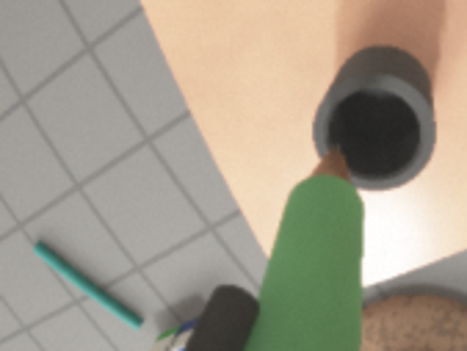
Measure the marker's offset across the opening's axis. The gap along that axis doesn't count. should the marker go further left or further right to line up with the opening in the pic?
further right
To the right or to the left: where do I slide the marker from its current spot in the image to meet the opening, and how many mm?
To the right, 9.0 mm
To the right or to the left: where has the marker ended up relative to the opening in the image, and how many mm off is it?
To the left, 9.0 mm
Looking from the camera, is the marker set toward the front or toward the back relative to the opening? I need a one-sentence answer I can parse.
It is set toward the back.
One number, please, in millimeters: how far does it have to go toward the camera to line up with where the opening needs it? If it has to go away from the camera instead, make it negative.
+5.9 mm
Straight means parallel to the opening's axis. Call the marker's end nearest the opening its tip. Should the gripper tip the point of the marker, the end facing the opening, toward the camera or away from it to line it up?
Away from it
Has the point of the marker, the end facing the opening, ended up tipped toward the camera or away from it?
Toward the camera
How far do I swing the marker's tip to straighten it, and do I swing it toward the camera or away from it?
2°, away from the camera
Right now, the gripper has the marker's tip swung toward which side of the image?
Left
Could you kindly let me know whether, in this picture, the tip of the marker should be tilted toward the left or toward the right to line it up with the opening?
The tip should be tilted toward the right.
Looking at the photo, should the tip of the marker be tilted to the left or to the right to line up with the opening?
To the right.
